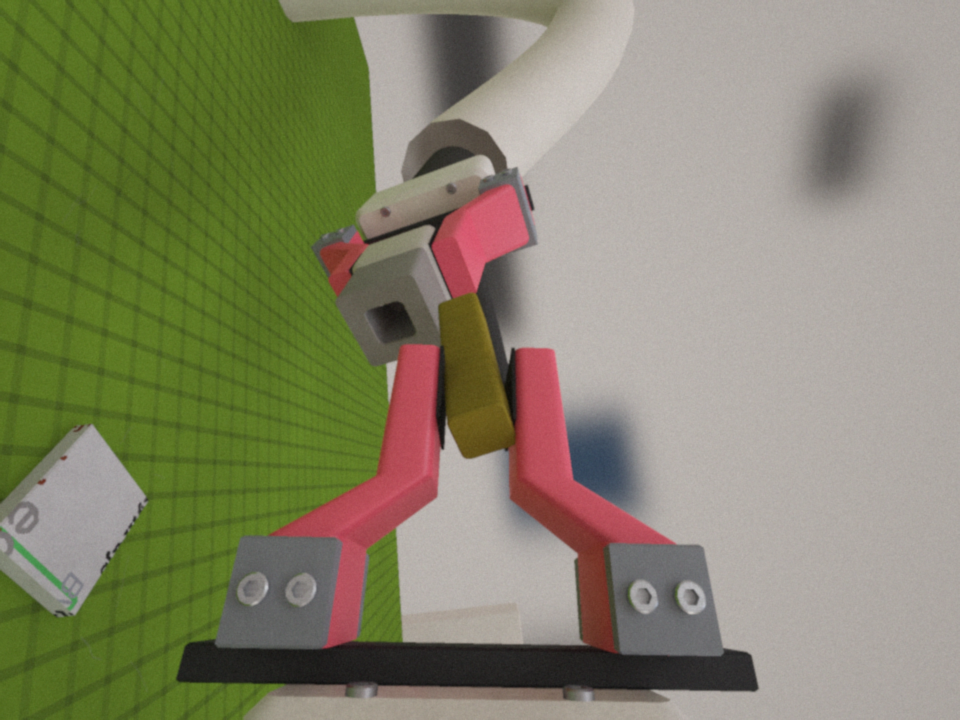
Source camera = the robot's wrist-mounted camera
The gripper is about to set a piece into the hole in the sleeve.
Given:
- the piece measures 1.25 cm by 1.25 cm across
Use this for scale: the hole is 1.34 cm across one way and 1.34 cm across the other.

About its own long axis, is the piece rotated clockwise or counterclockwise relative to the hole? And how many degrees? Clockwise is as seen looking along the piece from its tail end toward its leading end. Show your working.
Across its leading end, its midline runs from [444, 320] to [480, 308]
Matched to the hole, that would run from [444, 320] to [479, 307]
So it's rolled about 2° clockwise
Final answer: Clockwise, 2°
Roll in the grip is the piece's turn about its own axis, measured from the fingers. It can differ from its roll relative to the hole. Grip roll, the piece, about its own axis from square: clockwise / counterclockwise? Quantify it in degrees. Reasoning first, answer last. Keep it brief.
Across its leading end, its midline runs from [444, 320] to [480, 308]
Square in the fingers, that would run from [443, 314] to [481, 313]
So it's rolled about 20° counterclockwise
Final answer: Counterclockwise, 20°
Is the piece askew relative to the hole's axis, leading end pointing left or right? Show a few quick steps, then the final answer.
Leading end at [462, 314]
50 mm back along its center line: [480, 415]
If it were straight, that would be at [445, 420]
The difference has a component of 31.0 px right
At about 4.52 px/mm, that's 31.0 / 4.52 = 6.9 mm
Its tail end leans asin(6.9 / 50) = 8° that way, so its leading end points left
Final answer: Left
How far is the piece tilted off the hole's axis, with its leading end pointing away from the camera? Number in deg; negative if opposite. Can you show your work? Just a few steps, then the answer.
Leading end at [462, 314]
50 mm back along its center line: [480, 415]
If it were straight, that would be at [445, 420]
The difference has a component of 12.0 px closer to the camera
At about 3.55 px/mm, that's 12.0 / 3.55 = 3.4 mm
Its tail end leans asin(3.4 / 50) = 4° that way, so its leading end points farther from the camera
Final answer: +4
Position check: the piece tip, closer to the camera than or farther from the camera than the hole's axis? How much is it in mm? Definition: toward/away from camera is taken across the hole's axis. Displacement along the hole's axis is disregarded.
Closer, 13.4 mm
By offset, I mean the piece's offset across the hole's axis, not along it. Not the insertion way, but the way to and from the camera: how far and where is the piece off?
13.4 mm too close to the camera
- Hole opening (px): [390, 323]
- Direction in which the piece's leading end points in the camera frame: [-0.11, -0.53, 0.84]
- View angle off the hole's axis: 32°
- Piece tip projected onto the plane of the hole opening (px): [463, 307]
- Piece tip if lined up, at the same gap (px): [387, 330]
